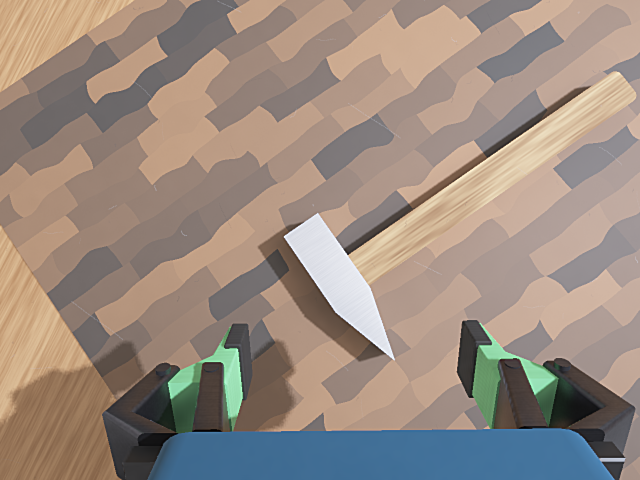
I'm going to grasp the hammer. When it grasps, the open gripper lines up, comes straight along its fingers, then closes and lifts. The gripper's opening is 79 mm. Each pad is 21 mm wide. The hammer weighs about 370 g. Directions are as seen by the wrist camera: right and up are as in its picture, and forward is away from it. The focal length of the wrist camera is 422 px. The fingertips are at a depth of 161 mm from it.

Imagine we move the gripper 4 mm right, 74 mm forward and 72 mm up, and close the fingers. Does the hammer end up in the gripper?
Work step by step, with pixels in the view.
Open fingertips: (280, 185) and (423, 182)
Their height above the table: 35 mm
Way in: clear.
Between the pads: nothing. They close 16 mm to the side of it.
Answer: No.
